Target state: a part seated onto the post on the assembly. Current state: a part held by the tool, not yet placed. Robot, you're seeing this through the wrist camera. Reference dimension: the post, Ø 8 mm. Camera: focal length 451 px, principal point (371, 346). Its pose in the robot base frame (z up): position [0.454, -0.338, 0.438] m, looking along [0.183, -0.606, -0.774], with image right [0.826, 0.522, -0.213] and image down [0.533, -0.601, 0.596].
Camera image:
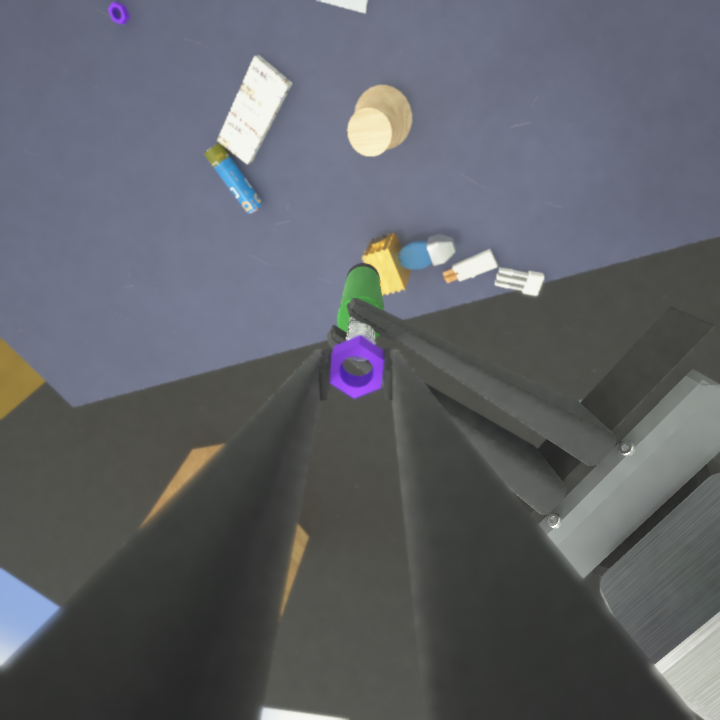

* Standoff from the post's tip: 1 mm
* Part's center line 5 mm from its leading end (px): (356, 368)
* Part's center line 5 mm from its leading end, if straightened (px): (357, 367)
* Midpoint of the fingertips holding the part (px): (357, 362)
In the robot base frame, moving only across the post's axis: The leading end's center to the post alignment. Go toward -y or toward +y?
+y
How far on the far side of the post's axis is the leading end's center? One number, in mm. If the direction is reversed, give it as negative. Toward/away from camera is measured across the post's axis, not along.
4
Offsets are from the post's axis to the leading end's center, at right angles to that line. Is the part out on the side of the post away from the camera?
Yes
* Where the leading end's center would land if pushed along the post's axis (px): (358, 360)
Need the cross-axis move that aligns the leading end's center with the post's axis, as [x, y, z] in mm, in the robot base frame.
[-1.5, 3.0, -1.3]
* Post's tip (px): (360, 347)
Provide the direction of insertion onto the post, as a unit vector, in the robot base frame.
[0.00, -0.39, -0.92]
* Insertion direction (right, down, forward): [-0.01, -0.31, 0.95]
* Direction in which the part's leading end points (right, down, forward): [0.03, -0.36, 0.93]
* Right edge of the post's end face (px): (375, 348)
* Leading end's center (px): (358, 361)
